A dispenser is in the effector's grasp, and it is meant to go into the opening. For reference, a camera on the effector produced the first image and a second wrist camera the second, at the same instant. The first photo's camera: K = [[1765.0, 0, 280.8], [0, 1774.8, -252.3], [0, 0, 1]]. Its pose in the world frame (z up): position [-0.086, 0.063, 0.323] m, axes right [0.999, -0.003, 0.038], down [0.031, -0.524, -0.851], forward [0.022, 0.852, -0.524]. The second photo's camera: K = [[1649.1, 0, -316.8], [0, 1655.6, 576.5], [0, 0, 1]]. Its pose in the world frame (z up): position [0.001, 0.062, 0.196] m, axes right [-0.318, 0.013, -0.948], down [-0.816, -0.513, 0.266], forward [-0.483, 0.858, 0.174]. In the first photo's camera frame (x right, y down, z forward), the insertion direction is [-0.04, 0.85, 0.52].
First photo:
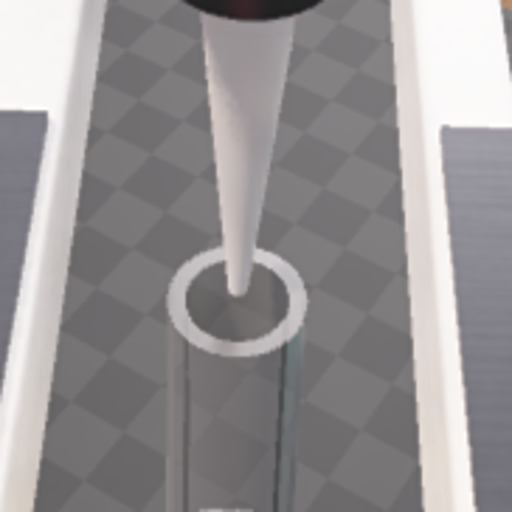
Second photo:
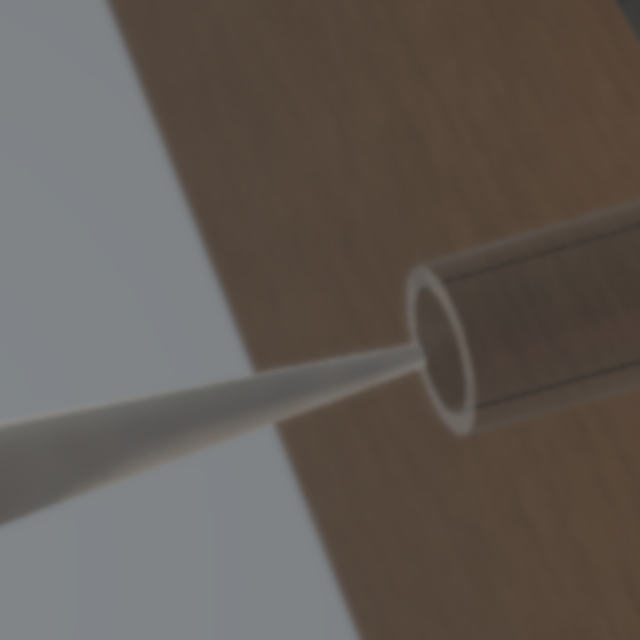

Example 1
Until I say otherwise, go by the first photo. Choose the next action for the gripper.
It's lined up and straight, so guide it straight in.
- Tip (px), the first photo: [238, 288]
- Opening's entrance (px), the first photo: [237, 299]
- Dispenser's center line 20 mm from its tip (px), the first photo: [242, 172]
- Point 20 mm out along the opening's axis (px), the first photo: [241, 184]
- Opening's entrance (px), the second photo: [439, 350]
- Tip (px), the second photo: [420, 354]
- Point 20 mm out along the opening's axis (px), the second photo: [238, 407]
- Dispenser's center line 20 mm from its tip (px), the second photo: [220, 411]
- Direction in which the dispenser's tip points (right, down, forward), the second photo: [0.95, -0.26, -0.17]
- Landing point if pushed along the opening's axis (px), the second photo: [438, 349]
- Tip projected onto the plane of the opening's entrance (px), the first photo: [237, 298]
